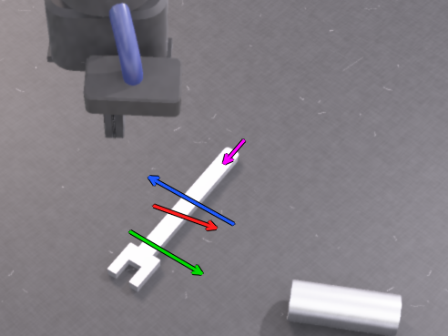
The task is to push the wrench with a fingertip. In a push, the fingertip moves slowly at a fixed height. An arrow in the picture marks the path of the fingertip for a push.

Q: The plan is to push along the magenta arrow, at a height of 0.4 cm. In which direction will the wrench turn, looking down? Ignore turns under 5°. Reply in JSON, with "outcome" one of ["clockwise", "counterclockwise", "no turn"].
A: {"outcome": "no turn"}
